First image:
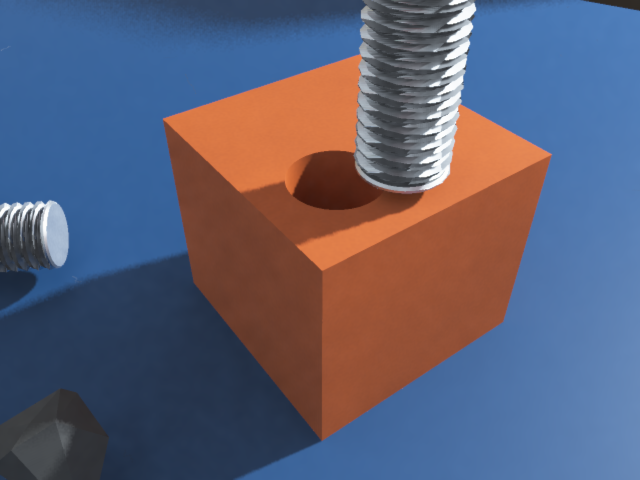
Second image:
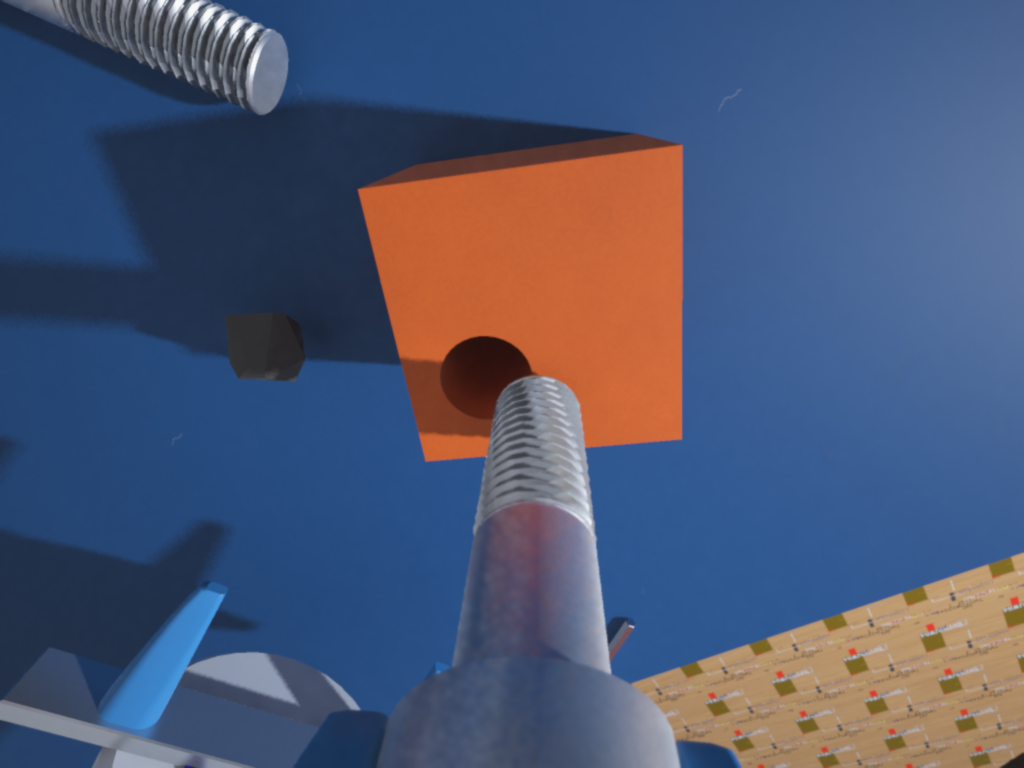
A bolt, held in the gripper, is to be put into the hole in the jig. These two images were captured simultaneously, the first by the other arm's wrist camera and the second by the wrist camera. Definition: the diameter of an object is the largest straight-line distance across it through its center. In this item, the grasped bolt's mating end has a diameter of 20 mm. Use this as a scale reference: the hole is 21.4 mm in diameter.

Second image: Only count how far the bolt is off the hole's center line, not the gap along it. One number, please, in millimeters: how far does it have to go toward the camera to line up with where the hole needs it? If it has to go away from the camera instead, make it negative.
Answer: +5.3 mm
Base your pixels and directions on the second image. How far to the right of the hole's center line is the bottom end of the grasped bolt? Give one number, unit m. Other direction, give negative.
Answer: +0.0125
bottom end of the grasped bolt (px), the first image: (401, 167)
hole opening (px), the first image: (335, 178)
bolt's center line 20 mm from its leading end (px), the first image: (410, 78)
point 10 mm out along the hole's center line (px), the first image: (336, 137)
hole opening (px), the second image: (486, 379)
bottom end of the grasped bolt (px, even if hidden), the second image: (537, 411)
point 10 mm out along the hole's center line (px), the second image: (481, 400)
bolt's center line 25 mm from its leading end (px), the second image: (535, 476)
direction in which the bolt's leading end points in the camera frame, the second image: [0.04, -0.45, 0.89]
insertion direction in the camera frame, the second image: [0.04, -0.45, 0.89]
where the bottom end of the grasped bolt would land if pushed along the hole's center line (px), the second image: (537, 405)
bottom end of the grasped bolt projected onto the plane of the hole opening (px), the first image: (400, 178)
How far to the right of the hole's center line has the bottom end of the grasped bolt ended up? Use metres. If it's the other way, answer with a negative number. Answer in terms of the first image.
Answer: +0.0135
